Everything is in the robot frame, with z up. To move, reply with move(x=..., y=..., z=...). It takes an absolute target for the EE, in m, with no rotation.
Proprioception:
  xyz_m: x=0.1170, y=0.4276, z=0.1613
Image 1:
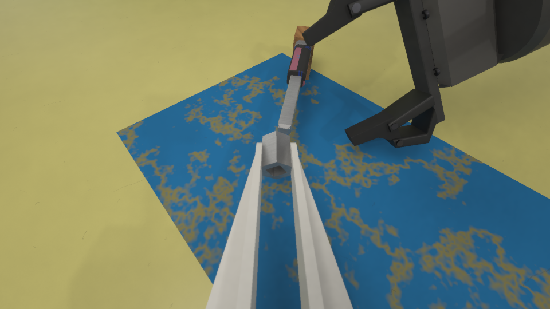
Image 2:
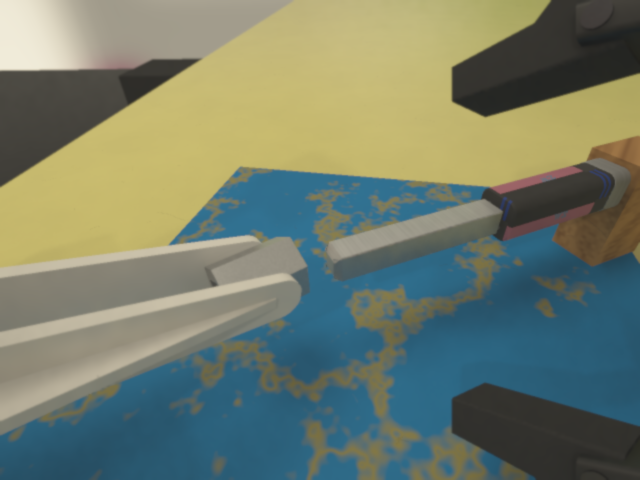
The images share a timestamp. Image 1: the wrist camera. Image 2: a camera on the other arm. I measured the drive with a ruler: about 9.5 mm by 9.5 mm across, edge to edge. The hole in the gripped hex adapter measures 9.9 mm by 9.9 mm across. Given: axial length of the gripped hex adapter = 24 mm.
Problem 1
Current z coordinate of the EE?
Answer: 0.1613 m
